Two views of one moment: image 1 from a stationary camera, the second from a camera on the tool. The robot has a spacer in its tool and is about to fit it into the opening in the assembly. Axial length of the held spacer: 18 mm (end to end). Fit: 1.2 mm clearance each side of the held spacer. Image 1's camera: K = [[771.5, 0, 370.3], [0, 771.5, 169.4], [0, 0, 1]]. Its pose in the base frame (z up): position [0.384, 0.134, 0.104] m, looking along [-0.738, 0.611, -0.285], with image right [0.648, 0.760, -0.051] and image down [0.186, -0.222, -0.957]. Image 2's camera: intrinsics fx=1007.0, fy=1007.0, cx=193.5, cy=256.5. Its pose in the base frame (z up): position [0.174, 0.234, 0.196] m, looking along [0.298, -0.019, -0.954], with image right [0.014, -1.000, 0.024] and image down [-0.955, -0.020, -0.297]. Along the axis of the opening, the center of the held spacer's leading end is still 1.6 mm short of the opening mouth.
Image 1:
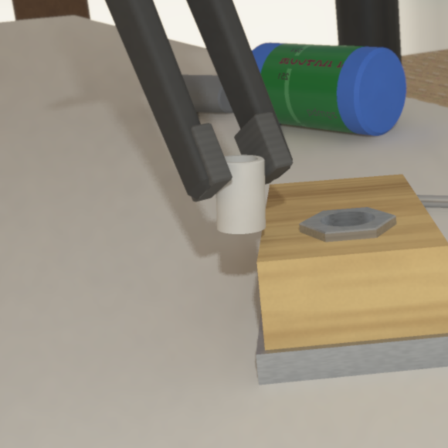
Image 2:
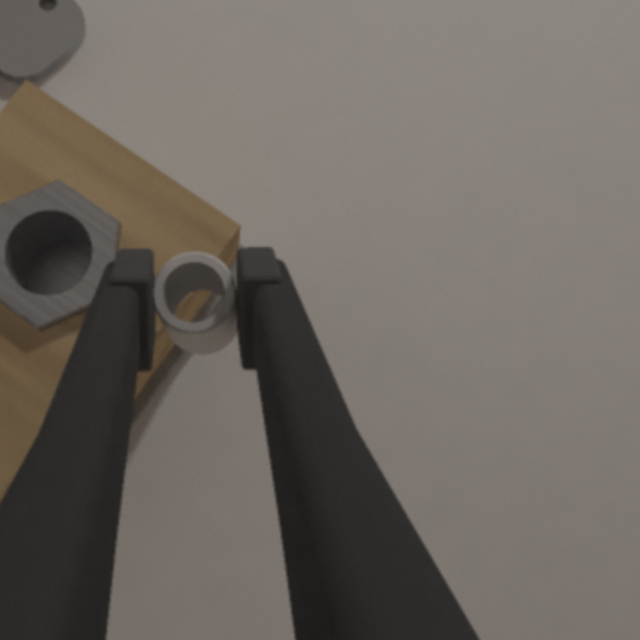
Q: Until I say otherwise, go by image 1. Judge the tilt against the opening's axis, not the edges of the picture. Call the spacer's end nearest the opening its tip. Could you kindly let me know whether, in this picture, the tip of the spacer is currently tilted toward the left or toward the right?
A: The tip is tilted toward the left.
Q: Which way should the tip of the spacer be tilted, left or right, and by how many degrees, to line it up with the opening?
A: Right, 4 degrees
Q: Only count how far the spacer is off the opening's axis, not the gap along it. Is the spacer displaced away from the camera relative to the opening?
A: No
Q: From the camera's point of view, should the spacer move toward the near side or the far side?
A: Toward the far side.
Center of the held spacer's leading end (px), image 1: (241, 227)
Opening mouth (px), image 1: (347, 218)
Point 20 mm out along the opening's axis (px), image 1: (342, 146)
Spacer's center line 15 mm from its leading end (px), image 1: (240, 171)
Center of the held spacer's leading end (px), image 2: (202, 317)
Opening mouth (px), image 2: (48, 252)
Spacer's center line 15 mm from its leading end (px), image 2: (195, 296)
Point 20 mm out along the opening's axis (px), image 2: (26, 221)
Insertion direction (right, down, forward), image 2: [0.03, 0.23, 0.97]
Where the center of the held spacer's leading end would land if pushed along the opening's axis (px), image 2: (203, 318)
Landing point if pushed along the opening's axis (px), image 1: (241, 233)
